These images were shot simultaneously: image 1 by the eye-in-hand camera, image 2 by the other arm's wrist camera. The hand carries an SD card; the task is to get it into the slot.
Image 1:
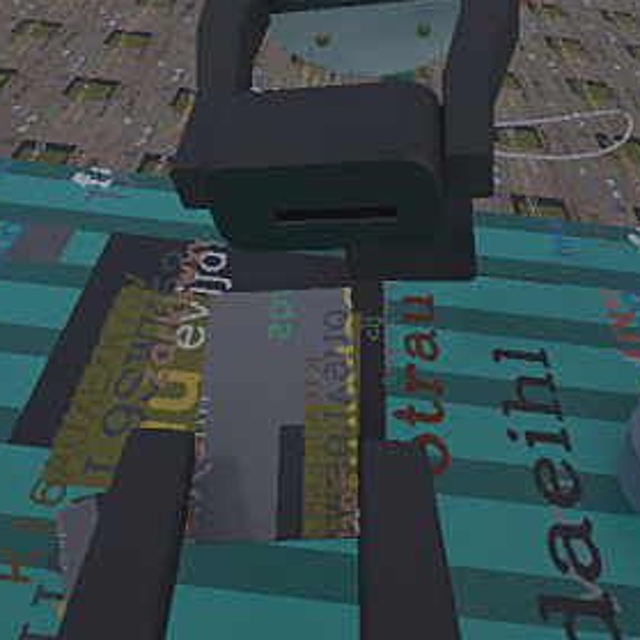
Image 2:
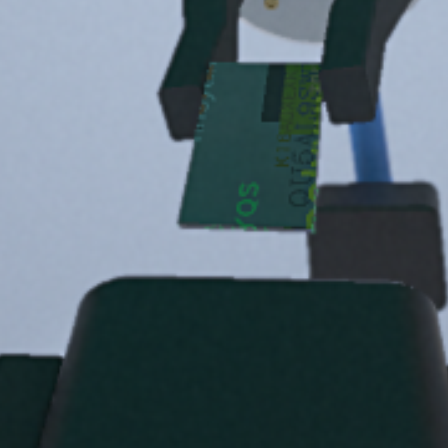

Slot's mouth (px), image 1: (334, 215)
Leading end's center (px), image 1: (281, 292)
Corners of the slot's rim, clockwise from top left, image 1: (273, 212), (394, 207), (397, 219), (277, 223)
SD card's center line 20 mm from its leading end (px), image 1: (276, 434)
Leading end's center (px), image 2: (244, 228)
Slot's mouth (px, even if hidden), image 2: (274, 328)
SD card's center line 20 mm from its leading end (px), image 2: (259, 119)
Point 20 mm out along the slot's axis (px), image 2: (276, 207)
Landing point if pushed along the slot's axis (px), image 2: (235, 357)
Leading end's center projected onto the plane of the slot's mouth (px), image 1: (302, 194)
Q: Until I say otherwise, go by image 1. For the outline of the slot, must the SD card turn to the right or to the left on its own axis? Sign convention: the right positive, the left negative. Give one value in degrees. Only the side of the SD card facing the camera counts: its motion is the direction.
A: -10
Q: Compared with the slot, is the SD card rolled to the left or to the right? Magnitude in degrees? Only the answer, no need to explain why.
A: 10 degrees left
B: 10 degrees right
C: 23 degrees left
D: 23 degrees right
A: B
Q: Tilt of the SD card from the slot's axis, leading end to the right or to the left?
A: Left
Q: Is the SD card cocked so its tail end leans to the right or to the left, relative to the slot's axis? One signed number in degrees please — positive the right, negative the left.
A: 10
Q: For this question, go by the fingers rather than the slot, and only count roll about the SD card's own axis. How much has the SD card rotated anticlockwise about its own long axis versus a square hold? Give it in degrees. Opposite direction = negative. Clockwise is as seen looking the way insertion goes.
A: 7
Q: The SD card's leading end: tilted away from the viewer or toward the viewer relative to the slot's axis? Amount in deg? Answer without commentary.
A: 15 degrees toward
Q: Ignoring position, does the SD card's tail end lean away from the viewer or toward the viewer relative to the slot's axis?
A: Away
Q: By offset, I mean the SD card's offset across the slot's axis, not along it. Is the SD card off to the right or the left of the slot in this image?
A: The left
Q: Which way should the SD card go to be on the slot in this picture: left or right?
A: right
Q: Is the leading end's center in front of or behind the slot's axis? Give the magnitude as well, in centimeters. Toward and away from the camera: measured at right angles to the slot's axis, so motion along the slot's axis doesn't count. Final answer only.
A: 0.4 cm in front
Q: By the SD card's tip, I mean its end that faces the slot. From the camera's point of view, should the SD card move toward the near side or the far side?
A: Toward the far side.
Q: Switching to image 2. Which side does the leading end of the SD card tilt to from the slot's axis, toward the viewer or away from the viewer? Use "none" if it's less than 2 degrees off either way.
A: Away
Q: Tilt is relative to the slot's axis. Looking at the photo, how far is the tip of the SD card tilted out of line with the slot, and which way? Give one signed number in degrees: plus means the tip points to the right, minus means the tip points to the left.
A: -5°
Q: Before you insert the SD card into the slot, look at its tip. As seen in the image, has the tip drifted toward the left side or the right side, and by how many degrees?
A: The left side, 5 degrees
